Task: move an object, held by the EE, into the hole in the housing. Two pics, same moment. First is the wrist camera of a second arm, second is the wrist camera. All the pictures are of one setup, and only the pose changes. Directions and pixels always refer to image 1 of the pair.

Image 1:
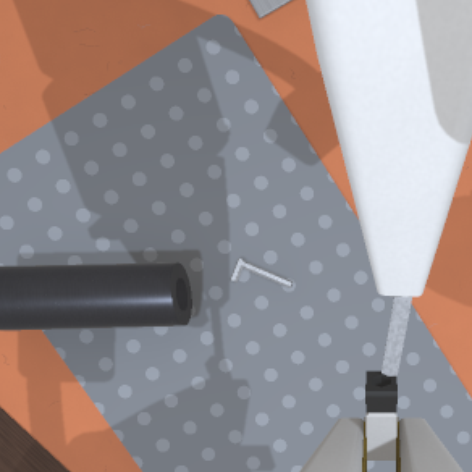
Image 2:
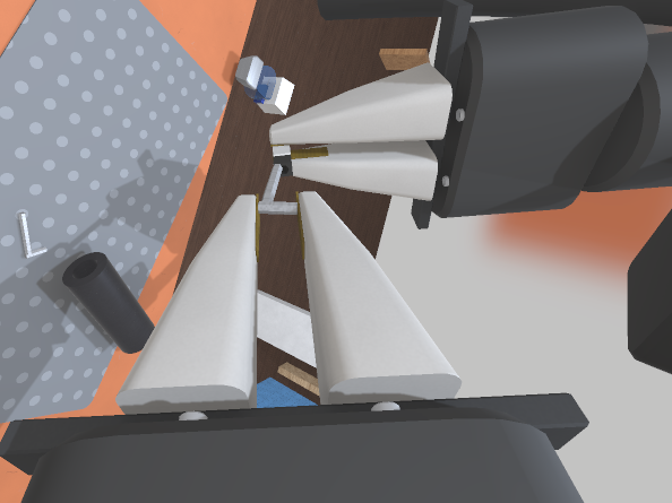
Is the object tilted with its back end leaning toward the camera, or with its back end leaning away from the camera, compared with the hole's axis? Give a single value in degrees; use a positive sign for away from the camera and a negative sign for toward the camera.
+9.1
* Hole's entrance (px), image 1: (381, 380)

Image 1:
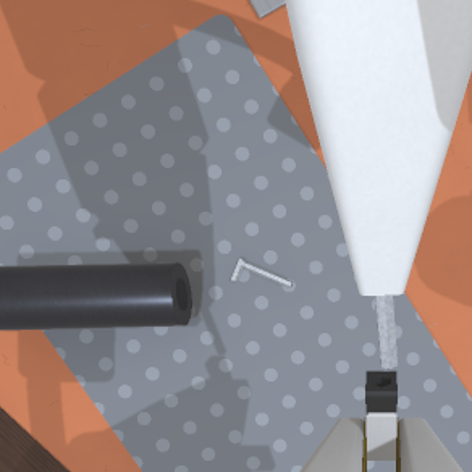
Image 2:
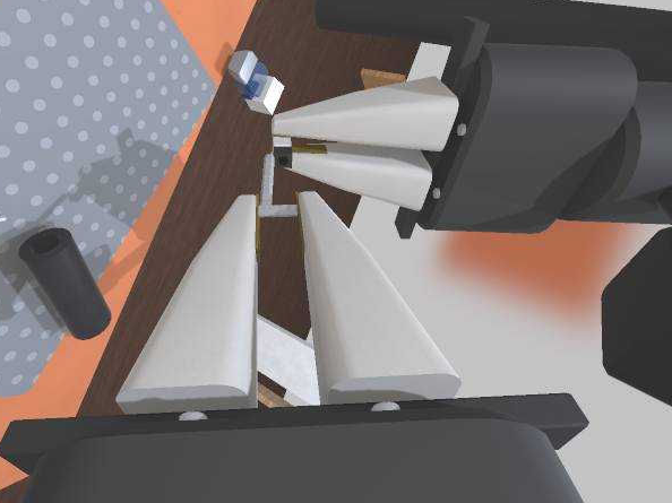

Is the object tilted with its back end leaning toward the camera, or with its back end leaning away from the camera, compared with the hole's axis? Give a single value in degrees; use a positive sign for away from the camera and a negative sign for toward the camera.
+3.5
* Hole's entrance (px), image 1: (381, 380)
